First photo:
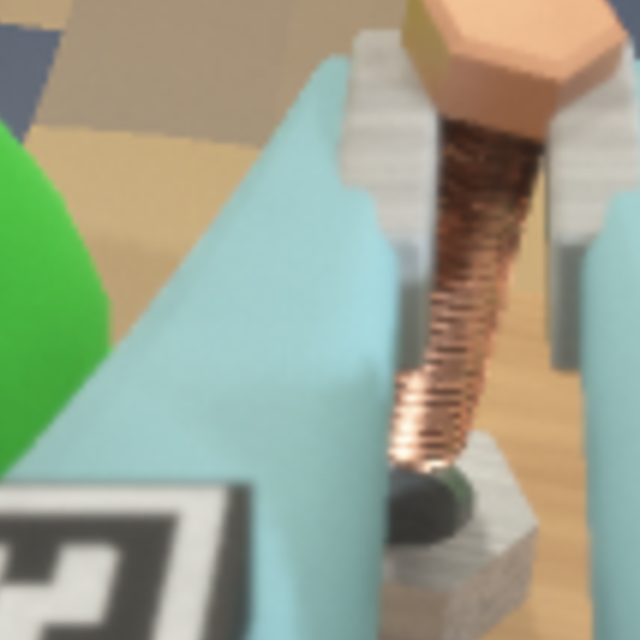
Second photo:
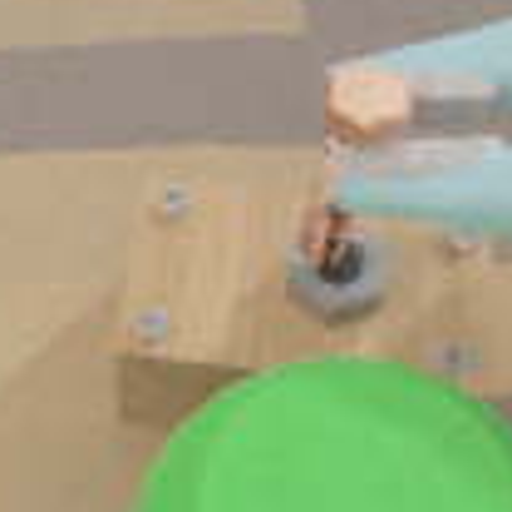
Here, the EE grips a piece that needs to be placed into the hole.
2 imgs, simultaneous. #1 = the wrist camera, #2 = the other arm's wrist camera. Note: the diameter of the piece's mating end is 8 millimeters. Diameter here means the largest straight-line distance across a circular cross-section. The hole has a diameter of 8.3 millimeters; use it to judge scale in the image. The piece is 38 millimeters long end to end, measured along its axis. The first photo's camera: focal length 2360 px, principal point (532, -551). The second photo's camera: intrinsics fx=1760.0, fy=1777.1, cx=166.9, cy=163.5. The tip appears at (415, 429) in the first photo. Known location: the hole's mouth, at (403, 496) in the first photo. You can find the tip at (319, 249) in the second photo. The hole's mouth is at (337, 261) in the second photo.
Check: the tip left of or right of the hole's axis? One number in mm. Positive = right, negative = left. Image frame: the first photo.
0
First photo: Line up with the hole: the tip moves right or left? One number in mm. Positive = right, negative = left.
0
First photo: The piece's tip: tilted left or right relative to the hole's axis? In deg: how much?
5.8° left
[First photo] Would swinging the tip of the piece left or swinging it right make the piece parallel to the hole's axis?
right
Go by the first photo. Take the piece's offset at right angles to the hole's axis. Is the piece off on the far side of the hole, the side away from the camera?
Yes
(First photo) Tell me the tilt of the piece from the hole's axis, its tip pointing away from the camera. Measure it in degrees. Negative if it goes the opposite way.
8.4
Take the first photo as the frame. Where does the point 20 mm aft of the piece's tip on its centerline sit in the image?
(469, 211)
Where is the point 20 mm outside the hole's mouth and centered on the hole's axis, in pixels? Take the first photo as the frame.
(431, 246)
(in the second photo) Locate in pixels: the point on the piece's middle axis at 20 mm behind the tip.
(345, 170)
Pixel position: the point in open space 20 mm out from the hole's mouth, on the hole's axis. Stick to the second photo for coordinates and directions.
(346, 192)
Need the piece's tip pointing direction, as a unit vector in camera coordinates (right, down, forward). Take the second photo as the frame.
[-0.14, 0.66, 0.74]
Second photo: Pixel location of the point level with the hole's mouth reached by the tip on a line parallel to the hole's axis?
(318, 259)
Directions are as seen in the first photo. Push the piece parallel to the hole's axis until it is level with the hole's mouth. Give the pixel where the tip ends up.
(410, 466)
